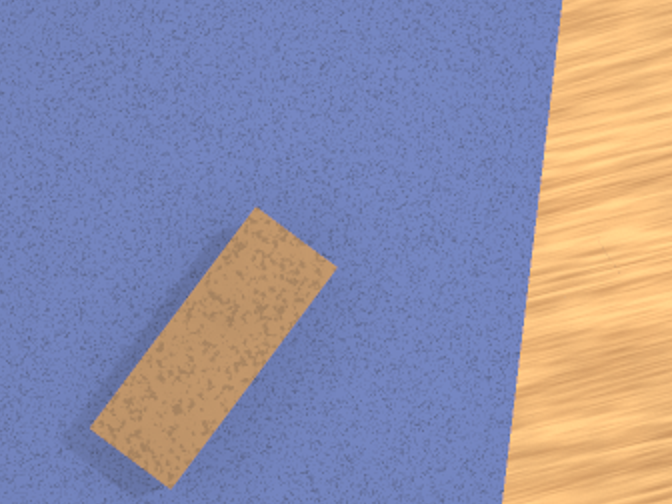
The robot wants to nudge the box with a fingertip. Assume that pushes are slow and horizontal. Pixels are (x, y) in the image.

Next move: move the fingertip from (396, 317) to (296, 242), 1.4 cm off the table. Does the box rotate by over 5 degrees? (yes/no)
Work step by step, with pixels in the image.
In the image, it goes mostly left.
The center of mass is at (215, 347).
The push's line passes above the center of mass.
Pushing left, above the center of mass, turns it counterclockwise.
Answer: yes
